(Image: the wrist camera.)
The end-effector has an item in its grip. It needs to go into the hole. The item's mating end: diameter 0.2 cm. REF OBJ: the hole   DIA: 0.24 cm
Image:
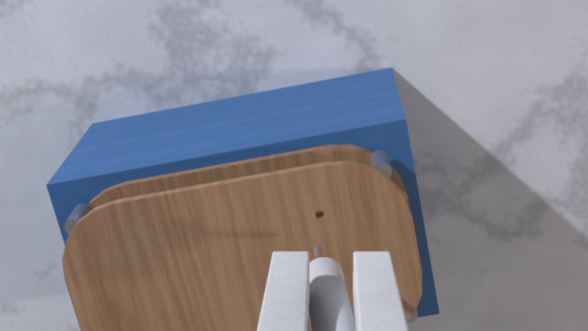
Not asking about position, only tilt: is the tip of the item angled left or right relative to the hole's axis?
Left
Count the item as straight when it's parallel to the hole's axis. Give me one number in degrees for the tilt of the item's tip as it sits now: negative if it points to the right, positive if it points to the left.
+4°
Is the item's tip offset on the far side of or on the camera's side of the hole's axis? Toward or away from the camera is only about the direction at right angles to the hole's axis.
Far side
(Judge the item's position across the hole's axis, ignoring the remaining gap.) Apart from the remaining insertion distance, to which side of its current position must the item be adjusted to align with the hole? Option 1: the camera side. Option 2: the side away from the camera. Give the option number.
1
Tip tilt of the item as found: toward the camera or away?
As found, the tip is tilted 5° away from the camera.
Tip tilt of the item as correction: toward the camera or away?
As correction, the tip should be tilted 5° toward the camera.
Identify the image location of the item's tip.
(317, 244)
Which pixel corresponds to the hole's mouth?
(319, 214)
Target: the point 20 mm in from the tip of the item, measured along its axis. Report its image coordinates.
(323, 275)
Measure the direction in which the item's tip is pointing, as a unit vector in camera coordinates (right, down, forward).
[-0.07, -0.23, 0.97]
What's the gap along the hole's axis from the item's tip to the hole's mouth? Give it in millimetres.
7.5 mm
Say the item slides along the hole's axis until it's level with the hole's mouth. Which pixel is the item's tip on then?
(317, 231)
